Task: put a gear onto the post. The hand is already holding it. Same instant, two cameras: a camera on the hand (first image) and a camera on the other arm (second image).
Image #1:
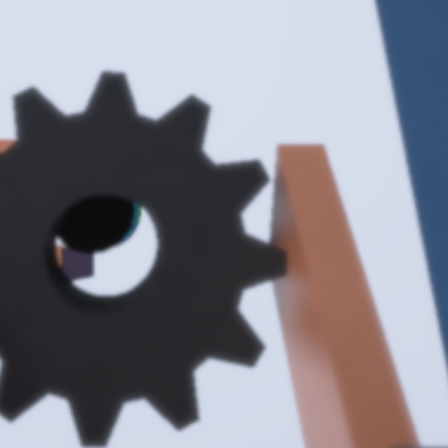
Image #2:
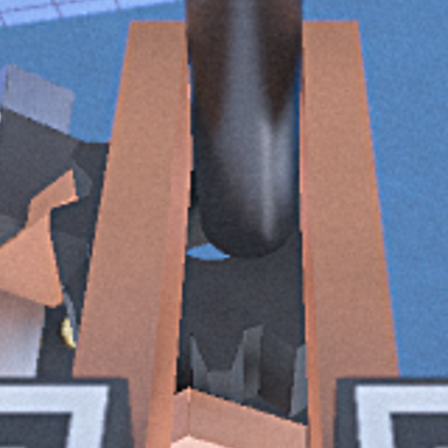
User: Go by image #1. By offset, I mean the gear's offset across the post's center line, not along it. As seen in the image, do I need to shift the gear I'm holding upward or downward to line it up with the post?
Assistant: upward
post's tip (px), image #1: [91, 209]
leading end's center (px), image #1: [106, 243]
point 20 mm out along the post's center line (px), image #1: [84, 209]
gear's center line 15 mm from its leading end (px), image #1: [104, 252]
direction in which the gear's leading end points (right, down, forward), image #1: [-0.01, 0.16, 0.99]
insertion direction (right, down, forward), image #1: [-0.01, 0.18, 0.98]
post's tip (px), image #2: [247, 215]
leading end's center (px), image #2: [213, 211]
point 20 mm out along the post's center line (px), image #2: [249, 305]
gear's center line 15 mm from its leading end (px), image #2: [213, 280]
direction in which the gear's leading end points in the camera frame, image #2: [0.02, -0.70, -0.72]
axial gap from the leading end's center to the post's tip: 2.2 mm
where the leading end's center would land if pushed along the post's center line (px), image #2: [212, 200]
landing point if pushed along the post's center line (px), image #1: [106, 242]
